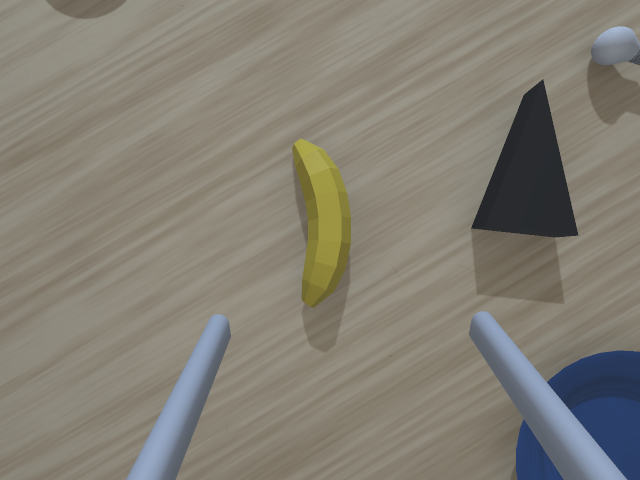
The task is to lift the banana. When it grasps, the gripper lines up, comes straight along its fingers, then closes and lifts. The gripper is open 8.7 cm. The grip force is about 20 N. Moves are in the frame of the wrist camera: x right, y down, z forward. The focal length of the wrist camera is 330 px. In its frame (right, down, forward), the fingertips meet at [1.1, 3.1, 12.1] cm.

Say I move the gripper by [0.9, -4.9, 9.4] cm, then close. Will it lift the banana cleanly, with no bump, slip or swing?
No.

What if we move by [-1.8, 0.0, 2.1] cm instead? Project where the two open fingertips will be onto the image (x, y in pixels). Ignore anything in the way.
[201, 313] and [404, 310]

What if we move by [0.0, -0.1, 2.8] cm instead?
[247, 307] and [440, 305]

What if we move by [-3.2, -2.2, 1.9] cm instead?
[167, 262] and [371, 260]

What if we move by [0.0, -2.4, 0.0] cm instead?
[231, 260] and [468, 258]

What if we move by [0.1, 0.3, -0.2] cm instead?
[231, 335] and [472, 332]

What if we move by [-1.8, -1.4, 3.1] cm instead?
[210, 279] and [399, 276]

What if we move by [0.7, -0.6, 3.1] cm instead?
[264, 294] and [452, 292]
